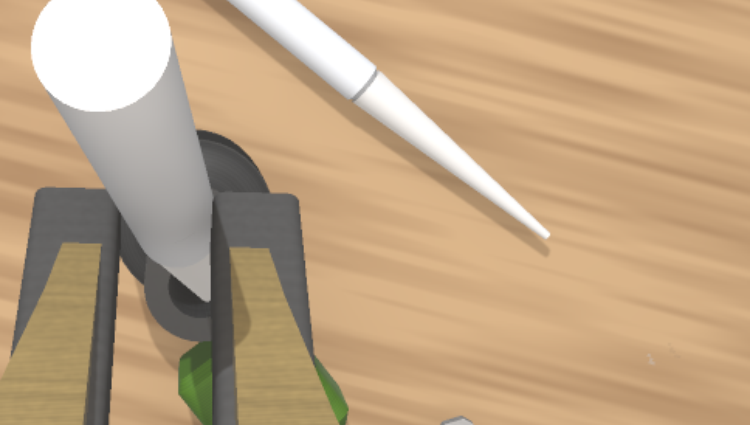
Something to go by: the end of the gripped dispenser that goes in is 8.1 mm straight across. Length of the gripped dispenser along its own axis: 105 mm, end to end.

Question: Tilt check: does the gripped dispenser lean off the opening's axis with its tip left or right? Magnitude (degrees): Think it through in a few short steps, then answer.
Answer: Tip at (206, 295)
50 mm back along its center line: (176, 223)
If it were straight, that would be at (220, 406)
The difference has a component of 44.3 px left
At about 9.89 px/mm, that's 44.3 / 9.89 = 4.5 mm
Its back end leans asin(4.5 / 50) = 5° that way, so its tip points right
Final answer: Right, 5°
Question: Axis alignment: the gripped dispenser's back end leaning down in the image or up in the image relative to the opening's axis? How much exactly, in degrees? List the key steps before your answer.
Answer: Tip at (206, 295)
50 mm back along its center line: (176, 223)
If it were straight, that would be at (220, 406)
The difference has a component of 173.9 px up in the image
At about 9.68 px/mm, that's 173.9 / 9.68 = 18.0 mm
Its back end leans asin(18.0 / 50) = 21° that way, so its tip points down in the image
Final answer: Up, 21°
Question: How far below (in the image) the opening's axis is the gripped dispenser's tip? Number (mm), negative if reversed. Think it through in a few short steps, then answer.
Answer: Tip at (206, 295), opening at (200, 286)
Gap along the axis ≈ 3.5 mm
Pushed straight in, it lands at (206, 290)
Its miss has a component of 3.6 px down in the image
Scale that way ≈ 6.89 px/mm
Offset = 3.6 / 6.89 = 0.5 mm
Final answer: 0.5
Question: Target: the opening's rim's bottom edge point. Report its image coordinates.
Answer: (200, 318)
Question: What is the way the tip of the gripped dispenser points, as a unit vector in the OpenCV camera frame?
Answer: [0.11, 0.24, 0.96]
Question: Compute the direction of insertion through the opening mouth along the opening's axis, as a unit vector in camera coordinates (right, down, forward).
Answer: [0.02, -0.12, 0.99]
